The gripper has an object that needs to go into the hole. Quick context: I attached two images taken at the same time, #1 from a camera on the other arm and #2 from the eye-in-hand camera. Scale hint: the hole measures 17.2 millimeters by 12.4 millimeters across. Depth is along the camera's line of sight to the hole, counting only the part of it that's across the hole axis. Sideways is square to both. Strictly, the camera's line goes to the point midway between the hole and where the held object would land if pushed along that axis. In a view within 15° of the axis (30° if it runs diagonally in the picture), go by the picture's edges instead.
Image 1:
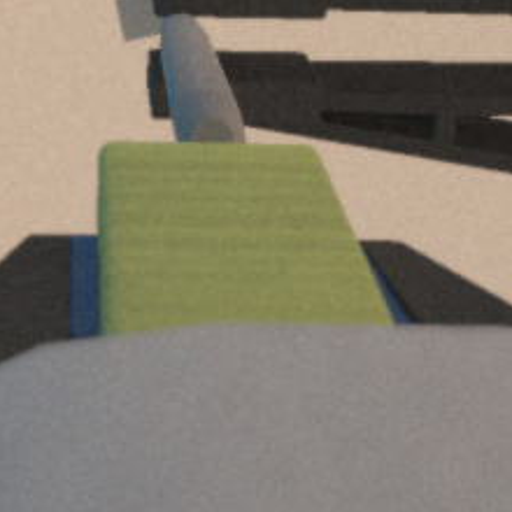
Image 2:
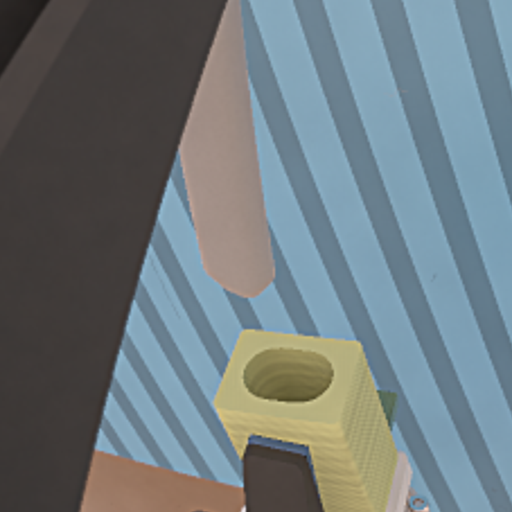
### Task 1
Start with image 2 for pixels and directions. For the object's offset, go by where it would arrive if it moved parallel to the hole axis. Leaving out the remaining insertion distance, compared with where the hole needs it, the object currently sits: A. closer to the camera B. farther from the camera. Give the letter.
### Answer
A

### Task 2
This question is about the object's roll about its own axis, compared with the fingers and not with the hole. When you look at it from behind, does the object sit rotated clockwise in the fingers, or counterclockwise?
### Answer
clockwise

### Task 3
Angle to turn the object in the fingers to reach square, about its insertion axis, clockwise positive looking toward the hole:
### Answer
-13.7°

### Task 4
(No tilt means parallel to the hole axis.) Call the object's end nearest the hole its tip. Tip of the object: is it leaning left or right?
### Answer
Left.

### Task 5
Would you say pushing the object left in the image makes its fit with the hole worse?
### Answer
Yes

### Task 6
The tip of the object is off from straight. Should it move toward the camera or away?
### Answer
toward

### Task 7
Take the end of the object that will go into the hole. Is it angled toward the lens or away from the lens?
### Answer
Away from the lens

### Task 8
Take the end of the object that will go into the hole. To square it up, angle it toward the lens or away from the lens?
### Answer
Toward the lens

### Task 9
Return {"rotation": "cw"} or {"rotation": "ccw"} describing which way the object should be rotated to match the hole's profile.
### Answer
{"rotation": "ccw"}
